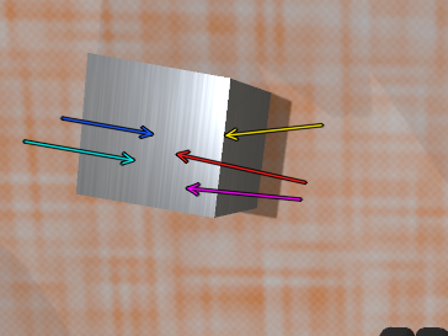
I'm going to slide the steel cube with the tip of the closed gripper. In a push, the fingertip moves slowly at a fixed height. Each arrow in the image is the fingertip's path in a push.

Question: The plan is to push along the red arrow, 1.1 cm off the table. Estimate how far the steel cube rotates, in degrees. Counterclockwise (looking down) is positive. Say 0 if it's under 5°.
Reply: -29

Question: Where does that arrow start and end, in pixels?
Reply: From (305, 182) to (177, 154)
